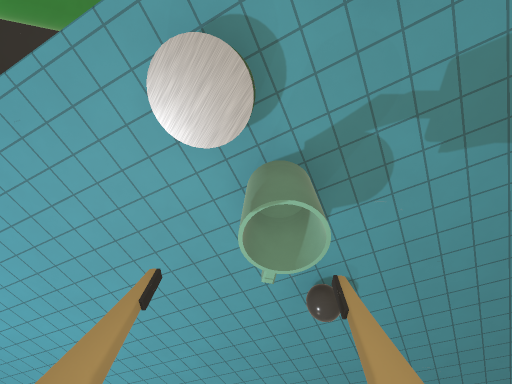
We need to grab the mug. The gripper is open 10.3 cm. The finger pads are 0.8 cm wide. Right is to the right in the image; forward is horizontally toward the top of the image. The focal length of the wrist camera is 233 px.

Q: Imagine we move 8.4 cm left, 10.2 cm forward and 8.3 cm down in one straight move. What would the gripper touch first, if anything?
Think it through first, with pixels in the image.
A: Path of the gripper's tip: (245, 275) to (138, 83)
Height above the table: 13.0 cm to 4.7 cm
Nothing is in the way.
Answer: Nothing

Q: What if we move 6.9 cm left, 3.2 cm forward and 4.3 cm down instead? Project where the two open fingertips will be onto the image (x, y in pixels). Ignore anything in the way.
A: (83, 192) and (224, 195)

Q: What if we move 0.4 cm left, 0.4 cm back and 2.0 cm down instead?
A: (168, 254) and (317, 259)
